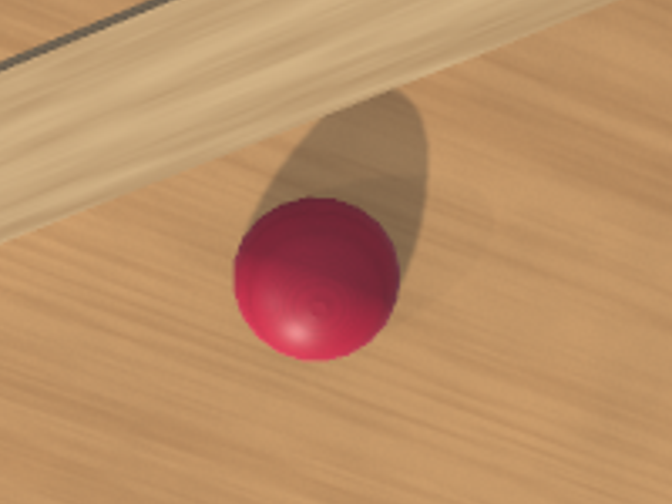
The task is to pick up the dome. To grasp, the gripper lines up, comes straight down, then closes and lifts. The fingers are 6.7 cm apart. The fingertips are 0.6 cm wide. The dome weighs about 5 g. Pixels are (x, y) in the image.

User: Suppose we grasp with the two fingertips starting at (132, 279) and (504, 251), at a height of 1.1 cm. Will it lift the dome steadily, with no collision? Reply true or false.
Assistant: false
